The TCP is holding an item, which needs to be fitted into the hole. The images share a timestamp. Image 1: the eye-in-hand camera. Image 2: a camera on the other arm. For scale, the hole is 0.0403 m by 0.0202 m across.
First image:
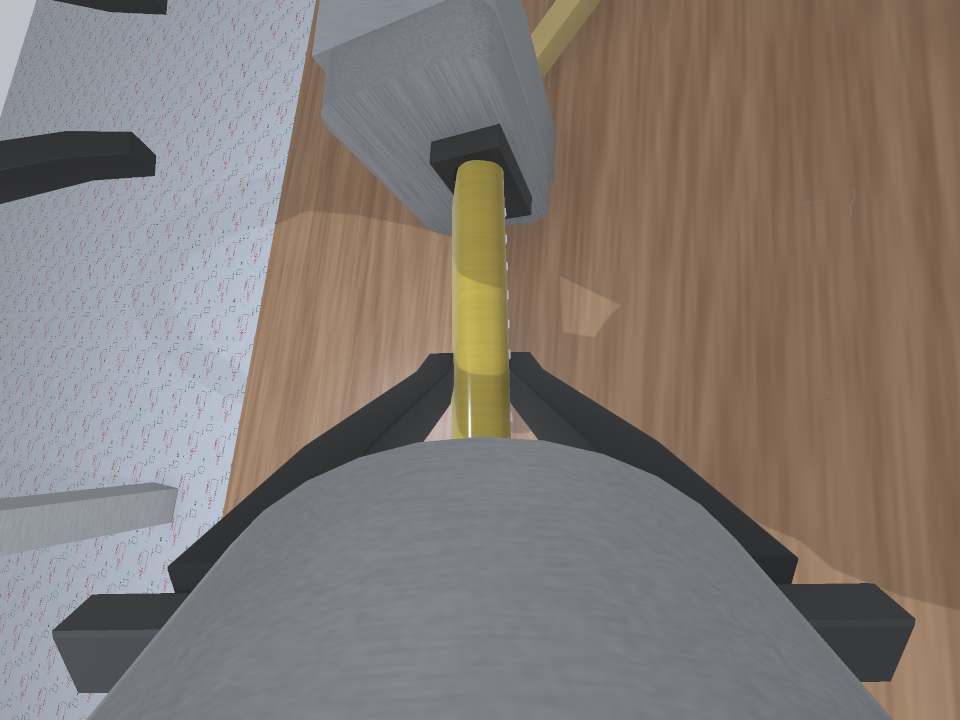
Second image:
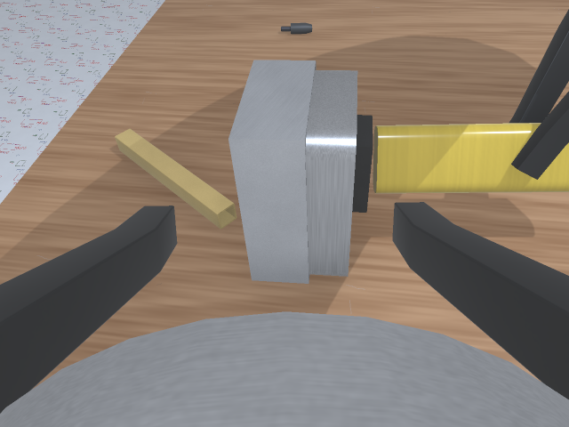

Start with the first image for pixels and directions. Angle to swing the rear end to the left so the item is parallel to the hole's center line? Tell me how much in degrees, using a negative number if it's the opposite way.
4

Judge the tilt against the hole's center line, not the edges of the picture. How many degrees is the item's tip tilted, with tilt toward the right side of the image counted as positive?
-4°

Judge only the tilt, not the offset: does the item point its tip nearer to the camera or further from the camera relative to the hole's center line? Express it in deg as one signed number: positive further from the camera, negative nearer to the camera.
1

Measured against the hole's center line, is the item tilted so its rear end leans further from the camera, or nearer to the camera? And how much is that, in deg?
1° nearer

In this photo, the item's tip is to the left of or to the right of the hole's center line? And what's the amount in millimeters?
4.2 mm left

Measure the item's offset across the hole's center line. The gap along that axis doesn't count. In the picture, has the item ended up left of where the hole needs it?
Yes

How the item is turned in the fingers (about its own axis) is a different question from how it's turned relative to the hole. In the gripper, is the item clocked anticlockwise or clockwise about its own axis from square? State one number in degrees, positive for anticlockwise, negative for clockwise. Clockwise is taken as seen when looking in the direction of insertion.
-9

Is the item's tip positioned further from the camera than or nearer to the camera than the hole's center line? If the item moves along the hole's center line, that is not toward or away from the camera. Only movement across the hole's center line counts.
nearer

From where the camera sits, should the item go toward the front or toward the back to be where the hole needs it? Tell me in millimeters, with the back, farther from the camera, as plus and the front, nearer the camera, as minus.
+4.6 mm

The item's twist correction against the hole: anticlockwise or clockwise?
The twist correction is anticlockwise.
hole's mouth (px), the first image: (485, 191)
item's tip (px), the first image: (476, 191)
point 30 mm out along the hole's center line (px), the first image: (482, 252)
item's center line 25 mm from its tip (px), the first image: (476, 242)
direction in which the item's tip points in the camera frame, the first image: [-0.01, -0.98, 0.19]
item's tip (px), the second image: (375, 159)
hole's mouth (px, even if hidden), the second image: (369, 165)
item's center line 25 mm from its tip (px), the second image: (418, 159)
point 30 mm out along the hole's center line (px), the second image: (420, 166)
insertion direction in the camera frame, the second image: [-0.99, -0.04, 0.12]
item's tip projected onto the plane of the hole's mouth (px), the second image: (370, 159)
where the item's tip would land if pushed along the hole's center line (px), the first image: (476, 185)

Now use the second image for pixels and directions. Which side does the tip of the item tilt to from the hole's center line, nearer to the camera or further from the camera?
nearer

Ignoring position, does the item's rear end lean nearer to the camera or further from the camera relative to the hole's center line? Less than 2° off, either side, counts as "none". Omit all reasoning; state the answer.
further

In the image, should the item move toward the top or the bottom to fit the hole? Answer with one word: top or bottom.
bottom

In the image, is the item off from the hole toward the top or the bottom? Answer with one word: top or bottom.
top
